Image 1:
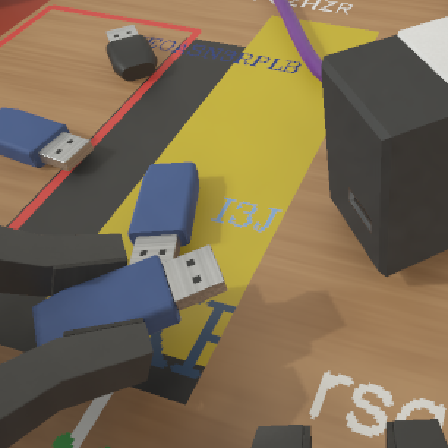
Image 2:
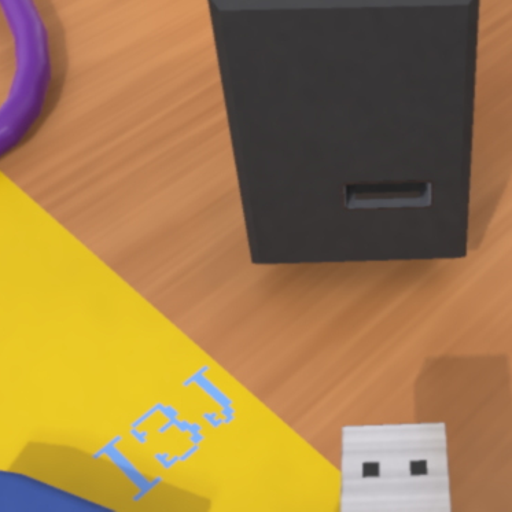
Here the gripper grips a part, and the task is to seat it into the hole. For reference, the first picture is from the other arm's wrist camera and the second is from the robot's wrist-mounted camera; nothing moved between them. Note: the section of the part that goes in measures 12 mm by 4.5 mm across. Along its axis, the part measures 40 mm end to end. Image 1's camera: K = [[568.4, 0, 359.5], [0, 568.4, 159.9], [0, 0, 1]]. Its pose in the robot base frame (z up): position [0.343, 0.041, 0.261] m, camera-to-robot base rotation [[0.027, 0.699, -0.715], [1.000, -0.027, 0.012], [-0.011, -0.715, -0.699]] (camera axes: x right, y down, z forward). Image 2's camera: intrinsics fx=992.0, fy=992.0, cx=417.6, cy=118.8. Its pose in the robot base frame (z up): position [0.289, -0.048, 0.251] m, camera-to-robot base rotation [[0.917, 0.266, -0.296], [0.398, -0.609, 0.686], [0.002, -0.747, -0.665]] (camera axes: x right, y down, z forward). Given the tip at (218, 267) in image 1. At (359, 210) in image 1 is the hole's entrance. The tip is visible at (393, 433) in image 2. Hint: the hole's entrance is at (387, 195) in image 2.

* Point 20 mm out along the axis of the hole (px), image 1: (289, 238)
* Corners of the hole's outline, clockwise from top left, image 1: (349, 188), (371, 220), (371, 232), (349, 200)
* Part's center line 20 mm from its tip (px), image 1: (135, 300)
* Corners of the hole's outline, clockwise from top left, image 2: (343, 184), (430, 181), (430, 206), (345, 208)
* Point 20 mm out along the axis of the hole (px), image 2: (390, 305)
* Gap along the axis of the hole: 39 mm
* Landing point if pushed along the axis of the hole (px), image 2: (387, 195)
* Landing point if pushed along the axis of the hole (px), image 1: (359, 210)
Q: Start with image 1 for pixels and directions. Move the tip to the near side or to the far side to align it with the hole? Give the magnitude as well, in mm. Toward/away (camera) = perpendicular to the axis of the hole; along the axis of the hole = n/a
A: 0 mm
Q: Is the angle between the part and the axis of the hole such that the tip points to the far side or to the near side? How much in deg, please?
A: 0°
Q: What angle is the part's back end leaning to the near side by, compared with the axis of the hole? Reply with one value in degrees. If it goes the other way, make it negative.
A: 0
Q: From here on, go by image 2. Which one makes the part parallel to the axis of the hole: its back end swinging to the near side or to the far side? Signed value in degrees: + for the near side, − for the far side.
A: 0
